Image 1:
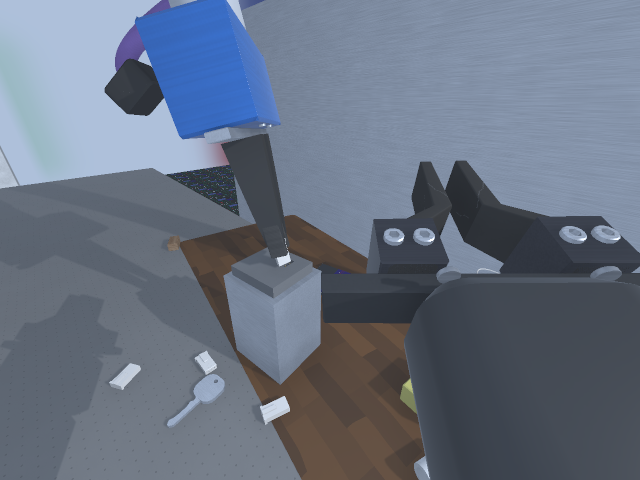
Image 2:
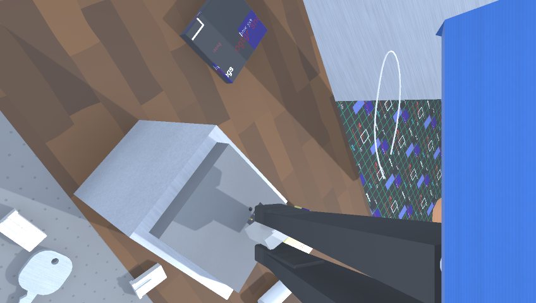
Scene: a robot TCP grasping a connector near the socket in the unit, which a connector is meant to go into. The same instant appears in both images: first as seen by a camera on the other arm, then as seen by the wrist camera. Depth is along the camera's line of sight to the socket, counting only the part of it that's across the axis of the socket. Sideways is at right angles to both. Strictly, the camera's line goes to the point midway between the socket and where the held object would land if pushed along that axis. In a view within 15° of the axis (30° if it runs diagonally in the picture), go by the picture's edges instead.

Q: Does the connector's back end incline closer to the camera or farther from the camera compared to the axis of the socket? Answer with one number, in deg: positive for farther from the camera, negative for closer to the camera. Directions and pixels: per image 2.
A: -14
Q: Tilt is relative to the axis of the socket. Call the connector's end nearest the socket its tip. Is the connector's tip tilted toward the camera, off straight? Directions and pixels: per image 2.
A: No.
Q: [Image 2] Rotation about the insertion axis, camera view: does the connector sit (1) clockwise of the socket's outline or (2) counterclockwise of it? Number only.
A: 1
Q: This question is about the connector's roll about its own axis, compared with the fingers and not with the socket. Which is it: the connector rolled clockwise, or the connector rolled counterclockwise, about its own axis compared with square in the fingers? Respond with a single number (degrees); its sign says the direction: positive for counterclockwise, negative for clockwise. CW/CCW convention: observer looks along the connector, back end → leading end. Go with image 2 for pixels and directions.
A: +30
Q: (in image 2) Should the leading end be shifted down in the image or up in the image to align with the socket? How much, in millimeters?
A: up, 5 mm
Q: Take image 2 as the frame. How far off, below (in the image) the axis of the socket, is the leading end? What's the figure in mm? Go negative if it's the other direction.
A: +5
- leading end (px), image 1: (284, 263)
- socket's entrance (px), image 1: (287, 263)
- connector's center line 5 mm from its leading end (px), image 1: (282, 258)
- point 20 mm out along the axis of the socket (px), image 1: (286, 244)
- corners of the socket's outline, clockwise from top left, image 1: (280, 264), (289, 259), (294, 261), (285, 267)
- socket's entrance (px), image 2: (256, 215)
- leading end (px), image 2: (256, 226)
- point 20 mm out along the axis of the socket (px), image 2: (283, 225)
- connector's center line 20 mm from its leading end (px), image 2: (275, 234)
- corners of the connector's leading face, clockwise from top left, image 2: (244, 229), (262, 215), (267, 223), (249, 238)
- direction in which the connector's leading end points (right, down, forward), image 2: [-0.47, 0.00, 0.88]
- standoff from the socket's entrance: 3 mm
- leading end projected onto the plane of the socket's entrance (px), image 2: (252, 224)
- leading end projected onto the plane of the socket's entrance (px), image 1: (284, 265)
